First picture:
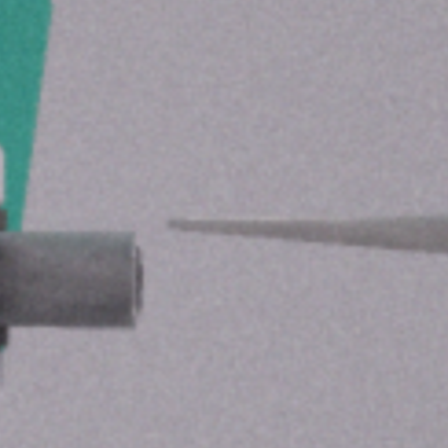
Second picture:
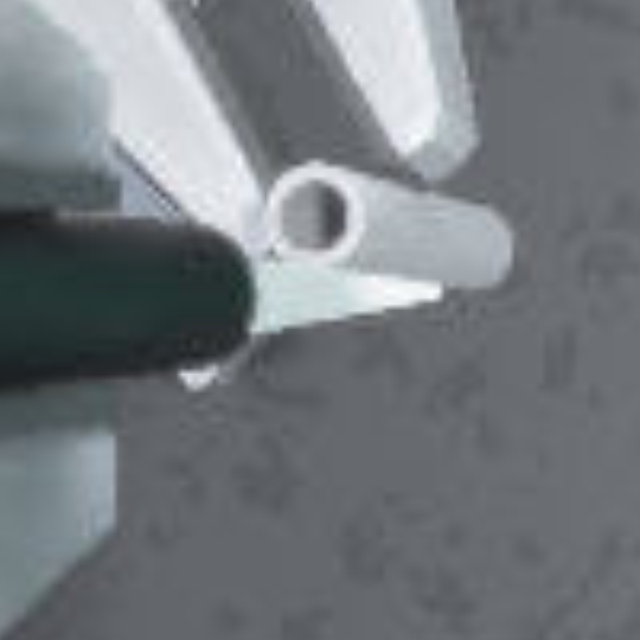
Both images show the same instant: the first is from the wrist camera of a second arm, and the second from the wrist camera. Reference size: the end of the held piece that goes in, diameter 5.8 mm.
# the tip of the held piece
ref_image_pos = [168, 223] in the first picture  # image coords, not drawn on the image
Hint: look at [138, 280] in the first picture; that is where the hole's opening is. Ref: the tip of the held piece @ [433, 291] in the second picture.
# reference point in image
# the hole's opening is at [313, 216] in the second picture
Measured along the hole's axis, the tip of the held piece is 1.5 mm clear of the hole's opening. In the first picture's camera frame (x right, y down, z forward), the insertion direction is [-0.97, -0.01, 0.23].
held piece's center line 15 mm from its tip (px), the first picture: [321, 229]
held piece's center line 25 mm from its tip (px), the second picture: [326, 293]
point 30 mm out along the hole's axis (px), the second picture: [173, 188]
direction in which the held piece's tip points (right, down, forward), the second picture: [0.44, 0.01, 0.90]
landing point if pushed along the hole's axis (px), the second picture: [438, 292]
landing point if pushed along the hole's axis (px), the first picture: [153, 223]
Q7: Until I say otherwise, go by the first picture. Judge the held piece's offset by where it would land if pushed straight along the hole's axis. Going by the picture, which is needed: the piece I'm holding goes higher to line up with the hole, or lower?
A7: lower
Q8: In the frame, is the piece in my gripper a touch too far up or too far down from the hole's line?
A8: up
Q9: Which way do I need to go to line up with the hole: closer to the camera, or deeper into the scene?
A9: Closer to the camera.
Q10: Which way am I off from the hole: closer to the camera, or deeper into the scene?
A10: Deeper into the scene.
